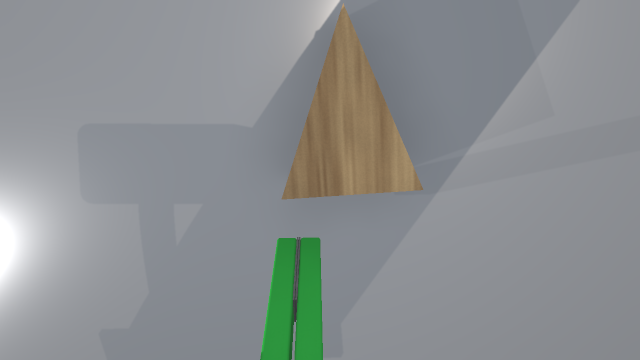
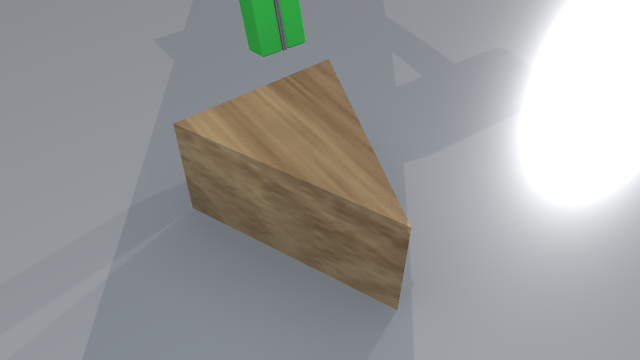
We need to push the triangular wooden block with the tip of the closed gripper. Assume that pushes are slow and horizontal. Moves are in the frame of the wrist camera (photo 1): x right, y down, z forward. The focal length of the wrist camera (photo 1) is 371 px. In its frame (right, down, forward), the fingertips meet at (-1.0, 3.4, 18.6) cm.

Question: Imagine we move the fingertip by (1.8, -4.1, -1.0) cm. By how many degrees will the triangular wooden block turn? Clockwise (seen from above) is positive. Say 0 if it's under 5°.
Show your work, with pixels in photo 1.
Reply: The push goes from (299, 247) to (335, 164).
In photo 1, it goes mostly up.
The center of mass is at (345, 130). Projected to the push's height, it's at (348, 134).
The push's line passes through the center of mass.
Pushing up, through the center of mass, slides it with almost no turn.
Answer: 0

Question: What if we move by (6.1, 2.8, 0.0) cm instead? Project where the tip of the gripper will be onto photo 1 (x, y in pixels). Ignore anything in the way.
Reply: (422, 303)

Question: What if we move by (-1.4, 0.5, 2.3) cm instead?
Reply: (277, 248)

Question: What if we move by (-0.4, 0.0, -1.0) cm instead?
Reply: (289, 251)

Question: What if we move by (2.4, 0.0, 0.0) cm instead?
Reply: (346, 247)

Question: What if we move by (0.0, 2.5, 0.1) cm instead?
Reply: (299, 297)

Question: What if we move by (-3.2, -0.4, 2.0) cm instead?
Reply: (243, 233)
